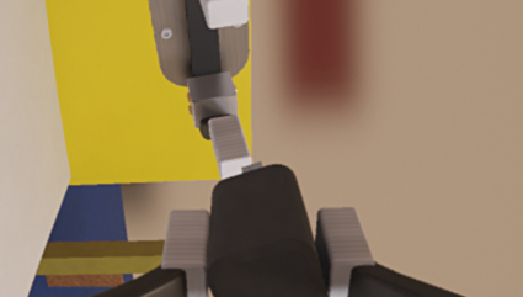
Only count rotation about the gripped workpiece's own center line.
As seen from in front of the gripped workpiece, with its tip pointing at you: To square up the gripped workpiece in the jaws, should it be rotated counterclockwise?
Yes
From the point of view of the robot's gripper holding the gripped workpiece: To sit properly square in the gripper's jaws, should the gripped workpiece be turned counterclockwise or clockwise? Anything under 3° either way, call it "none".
Clockwise
